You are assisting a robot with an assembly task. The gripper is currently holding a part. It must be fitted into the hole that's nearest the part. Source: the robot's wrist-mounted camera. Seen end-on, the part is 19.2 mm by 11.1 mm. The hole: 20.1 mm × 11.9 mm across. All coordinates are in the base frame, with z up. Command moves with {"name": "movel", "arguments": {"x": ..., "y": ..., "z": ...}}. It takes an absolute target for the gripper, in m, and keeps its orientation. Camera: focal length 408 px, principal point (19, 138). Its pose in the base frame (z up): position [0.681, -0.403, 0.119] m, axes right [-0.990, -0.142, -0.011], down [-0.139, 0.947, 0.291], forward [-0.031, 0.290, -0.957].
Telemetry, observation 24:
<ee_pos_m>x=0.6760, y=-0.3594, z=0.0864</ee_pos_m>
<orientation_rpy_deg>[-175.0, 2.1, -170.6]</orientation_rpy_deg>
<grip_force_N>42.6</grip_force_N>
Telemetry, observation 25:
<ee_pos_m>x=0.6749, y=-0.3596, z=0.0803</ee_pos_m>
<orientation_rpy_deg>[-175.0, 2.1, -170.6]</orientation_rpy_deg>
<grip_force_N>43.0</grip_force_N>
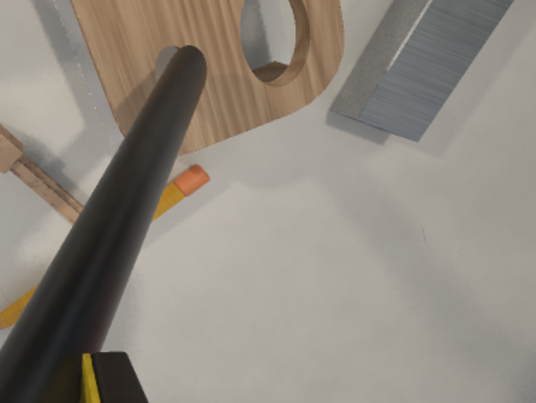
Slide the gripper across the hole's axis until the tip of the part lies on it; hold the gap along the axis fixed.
{"name": "movel", "arguments": {"x": 0.6737, "y": -0.3579, "z": 0.0801}}
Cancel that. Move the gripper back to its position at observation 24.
{"name": "movel", "arguments": {"x": 0.6760, "y": -0.3594, "z": 0.0864}}
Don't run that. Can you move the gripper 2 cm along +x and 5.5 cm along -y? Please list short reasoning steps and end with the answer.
Now at x=0.6749, y=-0.3596, z=0.0803
Move by x=0.0200, y=-0.0550, z=0.0000
x: 0.6749 + 0.0200 = 0.6949
y: -0.3596 - 0.0550 = -0.4146
z: 0.0803 + 0.0000 = 0.0803
Answer: {"name": "movel", "arguments": {"x": 0.6949, "y": -0.4146, "z": 0.0803}}
